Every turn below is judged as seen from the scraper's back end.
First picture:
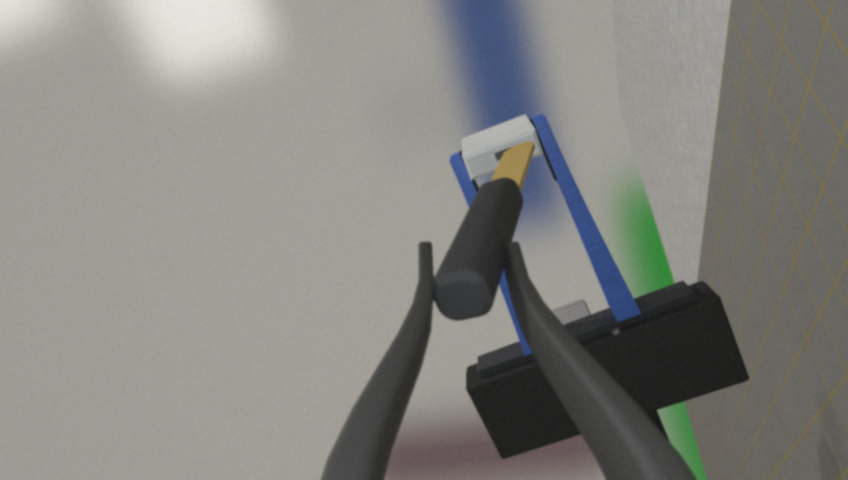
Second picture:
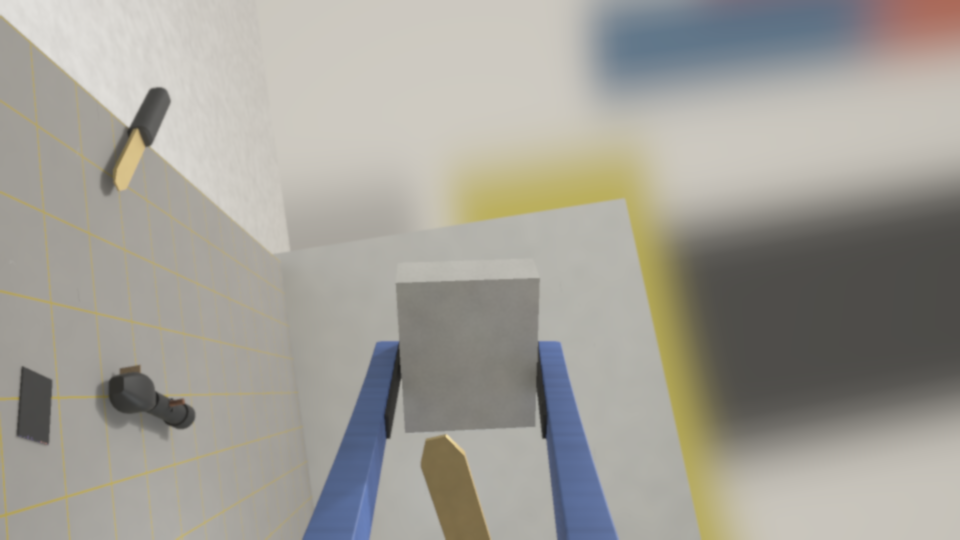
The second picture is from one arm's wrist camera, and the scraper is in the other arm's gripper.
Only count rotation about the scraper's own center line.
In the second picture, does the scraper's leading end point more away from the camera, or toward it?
Toward

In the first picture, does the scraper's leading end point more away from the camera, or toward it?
Away

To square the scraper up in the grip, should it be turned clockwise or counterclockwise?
Clockwise

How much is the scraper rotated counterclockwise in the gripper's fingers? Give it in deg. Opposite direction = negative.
24
